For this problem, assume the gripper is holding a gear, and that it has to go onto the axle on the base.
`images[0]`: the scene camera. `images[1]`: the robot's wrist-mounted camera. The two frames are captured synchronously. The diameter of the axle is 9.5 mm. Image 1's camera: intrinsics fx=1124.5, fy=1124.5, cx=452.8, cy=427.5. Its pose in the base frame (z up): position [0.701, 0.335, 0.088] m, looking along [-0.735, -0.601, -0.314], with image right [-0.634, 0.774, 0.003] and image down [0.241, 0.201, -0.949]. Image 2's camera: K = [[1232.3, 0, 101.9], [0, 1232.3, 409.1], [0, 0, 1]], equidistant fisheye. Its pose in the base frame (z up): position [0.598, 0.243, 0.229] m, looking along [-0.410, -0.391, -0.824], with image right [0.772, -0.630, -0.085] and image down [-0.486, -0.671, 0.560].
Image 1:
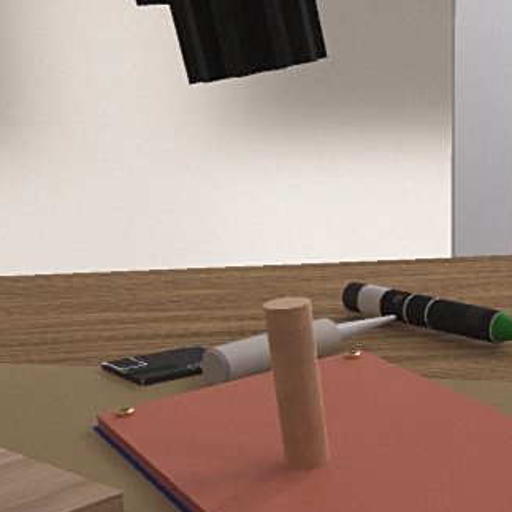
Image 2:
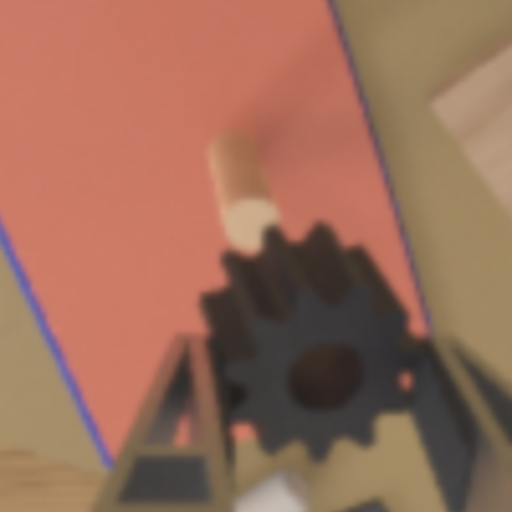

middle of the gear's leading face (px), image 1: [258, 70]
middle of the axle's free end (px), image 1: [286, 302]
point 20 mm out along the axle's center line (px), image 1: [273, 203]
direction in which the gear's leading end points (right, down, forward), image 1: [0.17, 0.91, 0.37]
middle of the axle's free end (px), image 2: [252, 224]
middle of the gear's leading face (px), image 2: [291, 306]
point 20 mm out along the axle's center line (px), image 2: [266, 276]
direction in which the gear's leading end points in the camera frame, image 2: [-0.10, -0.54, 0.84]
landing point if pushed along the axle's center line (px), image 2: [254, 180]
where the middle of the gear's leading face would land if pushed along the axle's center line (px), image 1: [290, 312]
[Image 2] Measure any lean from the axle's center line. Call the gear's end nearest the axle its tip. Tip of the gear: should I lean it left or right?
Right.
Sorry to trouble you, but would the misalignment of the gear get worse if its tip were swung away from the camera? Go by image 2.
No
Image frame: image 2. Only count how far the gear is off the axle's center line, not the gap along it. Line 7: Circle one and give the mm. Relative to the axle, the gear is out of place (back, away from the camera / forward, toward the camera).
Forward, toward the camera, 7.7 mm
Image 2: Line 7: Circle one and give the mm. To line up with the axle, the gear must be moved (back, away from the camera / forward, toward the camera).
Back, away from the camera, 7.7 mm
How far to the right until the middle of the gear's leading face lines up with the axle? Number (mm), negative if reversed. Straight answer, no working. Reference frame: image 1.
-0.4
